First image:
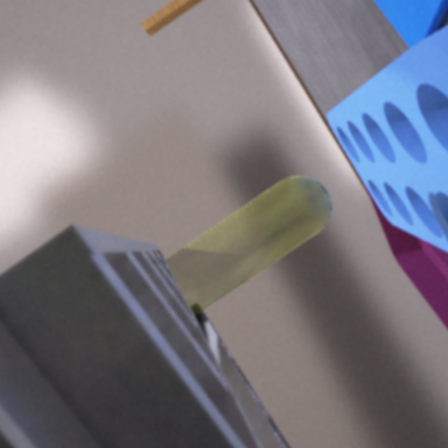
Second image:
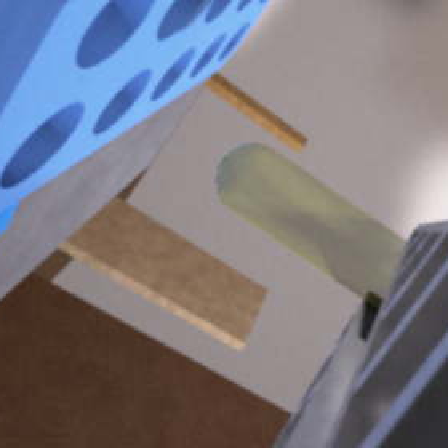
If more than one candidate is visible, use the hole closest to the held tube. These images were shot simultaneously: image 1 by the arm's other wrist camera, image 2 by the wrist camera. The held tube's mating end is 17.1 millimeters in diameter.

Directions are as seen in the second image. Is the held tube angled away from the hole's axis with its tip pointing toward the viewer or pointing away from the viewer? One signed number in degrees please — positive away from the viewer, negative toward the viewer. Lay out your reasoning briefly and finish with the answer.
If it were straight, the held tube would be seen about 89° from end-on
It's seen about 79° from end-on
Its back end leans 89 - 79 = 10° toward the viewer, so its tip points away from the viewer
Answer: 10
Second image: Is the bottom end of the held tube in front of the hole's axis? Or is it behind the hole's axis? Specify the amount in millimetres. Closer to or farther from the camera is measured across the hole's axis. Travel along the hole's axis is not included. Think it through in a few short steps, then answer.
The second image: tip at (223, 159), hole at (123, 101)
The first image: tip at (324, 189), hole at (404, 132)
Let g be the gap along the axis, d the offset away from the second image's camera, and s the offset downward in the second image
s ≈ -1.9 mm
In the second image it looks 23.7 mm out along the axis: 0.98 g + 0.21 d = 23.7
In the first image it looks 3.1 mm across the axis (down is positive): -0.57 d - 0.82 s = 3.1
Solving: g = 24.8 mm, d = -2.7 mm
Answer: in front, 2.7 mm
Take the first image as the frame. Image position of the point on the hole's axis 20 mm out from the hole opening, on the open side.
(334, 170)
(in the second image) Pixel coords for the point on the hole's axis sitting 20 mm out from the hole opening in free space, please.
(201, 153)
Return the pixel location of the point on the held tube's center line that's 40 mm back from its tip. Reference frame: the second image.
(363, 254)
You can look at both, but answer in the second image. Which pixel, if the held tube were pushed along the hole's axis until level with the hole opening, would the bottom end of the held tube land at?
(126, 93)
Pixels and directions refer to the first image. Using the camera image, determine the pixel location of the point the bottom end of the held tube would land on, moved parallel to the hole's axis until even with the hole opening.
(412, 142)
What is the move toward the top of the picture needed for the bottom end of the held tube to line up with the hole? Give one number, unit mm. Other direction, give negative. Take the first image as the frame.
3.2
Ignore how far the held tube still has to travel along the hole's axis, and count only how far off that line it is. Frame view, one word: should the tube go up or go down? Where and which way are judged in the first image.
up
